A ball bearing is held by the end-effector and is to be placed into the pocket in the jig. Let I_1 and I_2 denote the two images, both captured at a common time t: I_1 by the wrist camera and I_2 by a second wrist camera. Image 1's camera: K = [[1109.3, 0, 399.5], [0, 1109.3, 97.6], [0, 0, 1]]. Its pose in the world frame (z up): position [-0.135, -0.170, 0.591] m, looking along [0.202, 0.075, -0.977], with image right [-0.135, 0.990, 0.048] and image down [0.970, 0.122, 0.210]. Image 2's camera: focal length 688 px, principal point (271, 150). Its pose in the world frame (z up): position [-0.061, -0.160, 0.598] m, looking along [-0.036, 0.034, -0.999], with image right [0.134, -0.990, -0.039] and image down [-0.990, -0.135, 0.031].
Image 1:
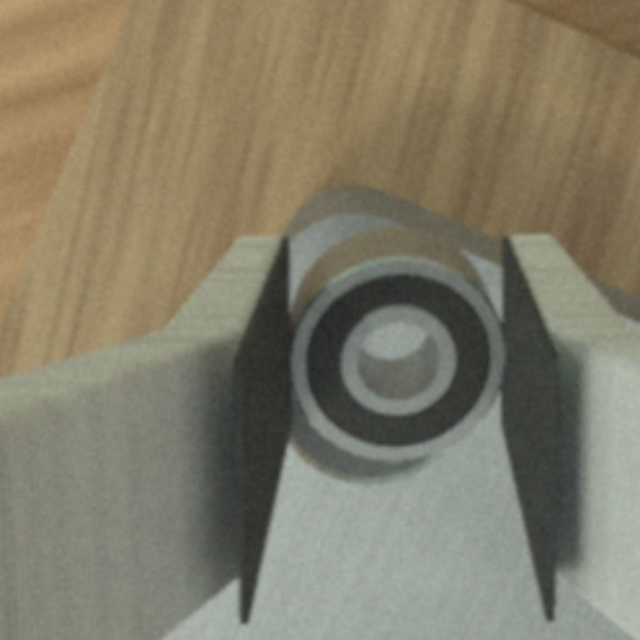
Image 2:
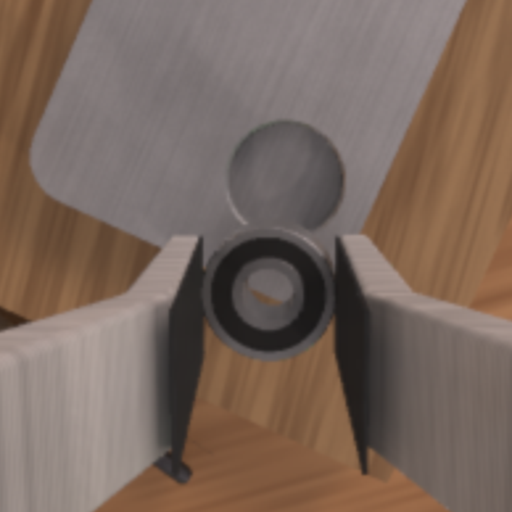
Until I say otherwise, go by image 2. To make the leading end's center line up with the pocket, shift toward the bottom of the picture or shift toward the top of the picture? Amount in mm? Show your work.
Leading end at (272, 281), pocket at (285, 180)
Gap along the axis ≈ 14.9 mm
Pushed straight in, it lands at (275, 264)
Its miss has a component of 83.6 px toward the bottom of the picture
Scale that way ≈ 5.11 px/mm
Offset = 83.6 / 5.11 = 16.4 mm
Final answer: 16.4 mm up

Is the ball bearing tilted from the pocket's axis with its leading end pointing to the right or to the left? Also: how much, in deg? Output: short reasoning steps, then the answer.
Leading end at (272, 281)
10 mm back along its center line: (267, 295)
If it were straight, that would be at (269, 295)
The difference has a component of 2.4 px to the left
At about 6.28 px/mm, that's 2.4 / 6.28 = 0.4 mm
Its tail end leans asin(0.4 / 10) = 2° that way, so its leading end points to the right
Final answer: 2 degrees right
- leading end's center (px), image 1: (391, 323)
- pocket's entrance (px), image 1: (371, 398)
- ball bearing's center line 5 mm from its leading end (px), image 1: (395, 343)
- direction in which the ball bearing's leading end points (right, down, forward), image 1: [-0.09, -0.20, 0.98]
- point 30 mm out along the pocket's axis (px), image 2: (281, 195)
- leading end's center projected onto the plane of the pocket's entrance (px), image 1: (386, 273)

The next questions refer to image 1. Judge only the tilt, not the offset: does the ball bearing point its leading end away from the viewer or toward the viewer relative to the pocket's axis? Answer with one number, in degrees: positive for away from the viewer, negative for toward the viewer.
0

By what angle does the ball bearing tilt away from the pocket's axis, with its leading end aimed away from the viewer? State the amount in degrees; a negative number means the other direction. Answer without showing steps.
0

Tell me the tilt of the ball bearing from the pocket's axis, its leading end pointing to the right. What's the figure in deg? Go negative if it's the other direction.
-2
